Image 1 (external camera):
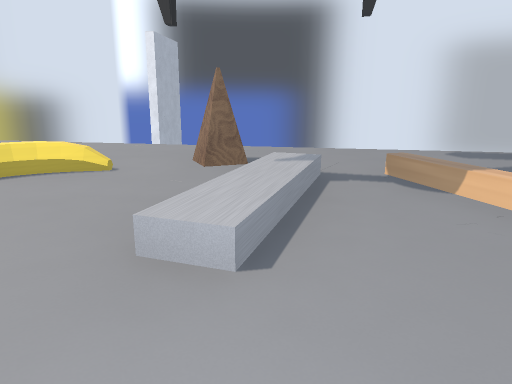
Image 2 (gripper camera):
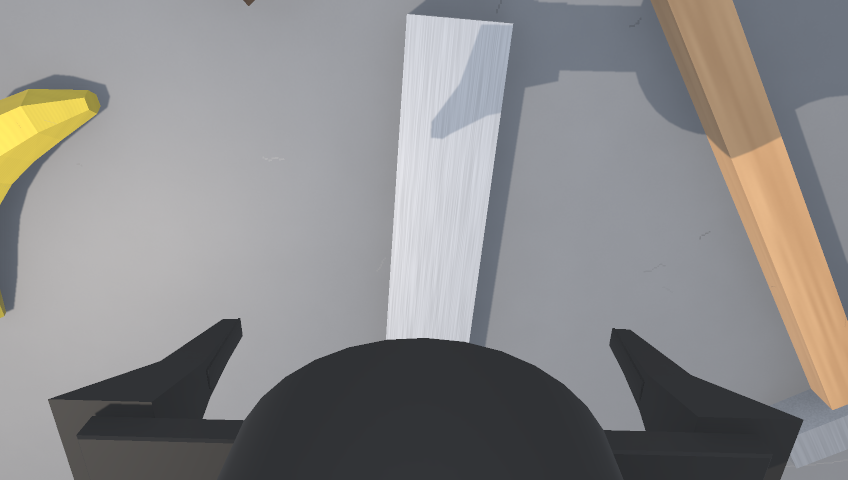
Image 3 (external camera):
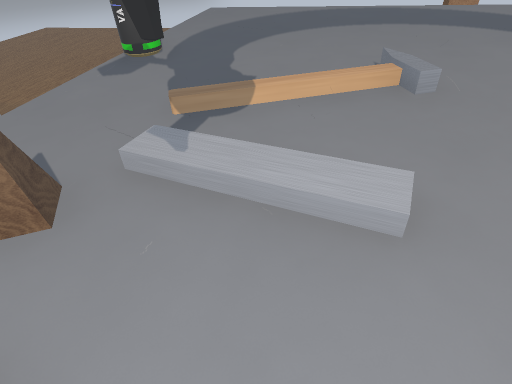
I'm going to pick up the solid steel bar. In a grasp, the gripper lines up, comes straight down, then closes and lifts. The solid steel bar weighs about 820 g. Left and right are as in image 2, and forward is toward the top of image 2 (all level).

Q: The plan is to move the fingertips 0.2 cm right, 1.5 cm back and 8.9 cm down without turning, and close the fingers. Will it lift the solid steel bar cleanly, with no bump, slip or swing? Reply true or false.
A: true

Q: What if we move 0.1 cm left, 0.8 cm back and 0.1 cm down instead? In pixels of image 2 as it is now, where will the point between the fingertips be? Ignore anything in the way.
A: (421, 352)

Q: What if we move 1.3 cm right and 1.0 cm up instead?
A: (473, 352)

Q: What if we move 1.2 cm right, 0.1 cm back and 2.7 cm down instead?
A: (462, 289)

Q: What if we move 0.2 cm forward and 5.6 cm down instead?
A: (427, 243)

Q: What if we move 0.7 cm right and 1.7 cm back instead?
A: (449, 381)

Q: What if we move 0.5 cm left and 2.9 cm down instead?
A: (410, 282)

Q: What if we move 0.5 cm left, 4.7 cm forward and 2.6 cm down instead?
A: (410, 145)
